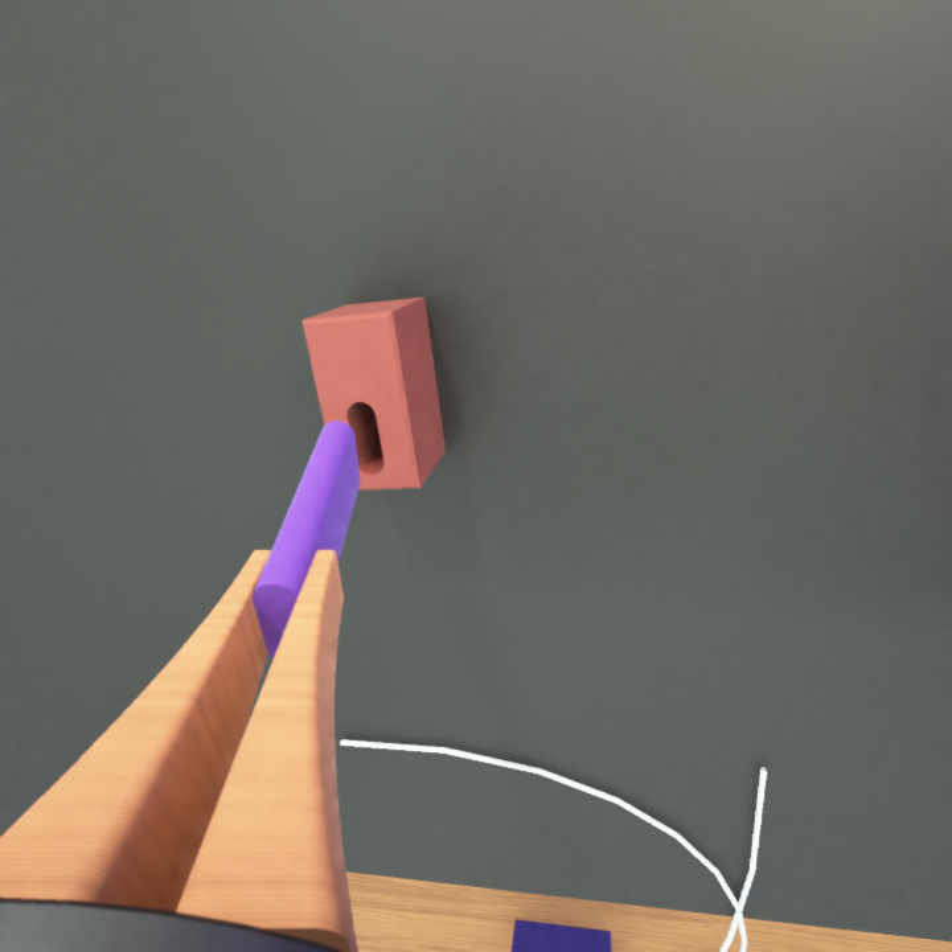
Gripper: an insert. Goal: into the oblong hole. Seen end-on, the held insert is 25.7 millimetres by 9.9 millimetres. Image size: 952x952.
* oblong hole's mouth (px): (365, 439)
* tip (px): (341, 457)
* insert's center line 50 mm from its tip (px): (303, 570)
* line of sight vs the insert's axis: 34.5°
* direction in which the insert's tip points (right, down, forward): [0.00, -0.56, 0.83]
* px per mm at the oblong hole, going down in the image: 2.8
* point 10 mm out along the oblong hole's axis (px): (354, 449)
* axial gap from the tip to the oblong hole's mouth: 19.3 mm
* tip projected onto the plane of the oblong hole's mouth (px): (363, 437)
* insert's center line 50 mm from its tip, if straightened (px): (258, 534)

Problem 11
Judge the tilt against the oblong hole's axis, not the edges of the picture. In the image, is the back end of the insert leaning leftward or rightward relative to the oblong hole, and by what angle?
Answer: Rightward, 10.5°

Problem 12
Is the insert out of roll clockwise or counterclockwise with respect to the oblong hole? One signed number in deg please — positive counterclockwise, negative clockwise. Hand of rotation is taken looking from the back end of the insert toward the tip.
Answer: -7.6

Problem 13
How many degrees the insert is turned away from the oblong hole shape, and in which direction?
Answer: 7.6° clockwise

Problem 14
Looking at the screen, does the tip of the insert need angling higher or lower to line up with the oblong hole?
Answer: Lower

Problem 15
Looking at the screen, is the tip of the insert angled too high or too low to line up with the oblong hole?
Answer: Too high
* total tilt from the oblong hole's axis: 15.4°
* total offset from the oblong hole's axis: 0.9 mm
